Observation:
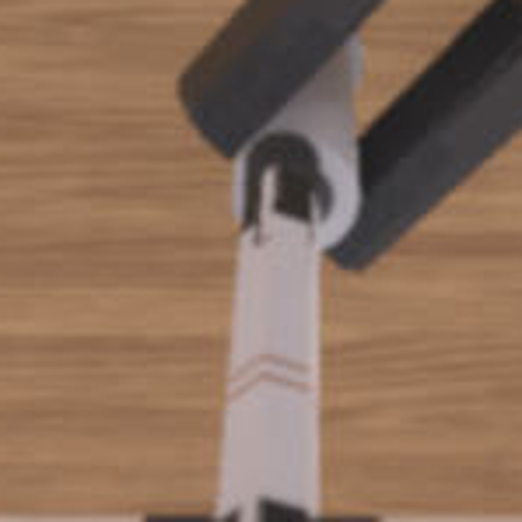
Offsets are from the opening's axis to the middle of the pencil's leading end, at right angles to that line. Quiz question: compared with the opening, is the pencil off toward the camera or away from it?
Toward it

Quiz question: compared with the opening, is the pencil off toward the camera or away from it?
Toward it

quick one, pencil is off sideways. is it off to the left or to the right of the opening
to the left
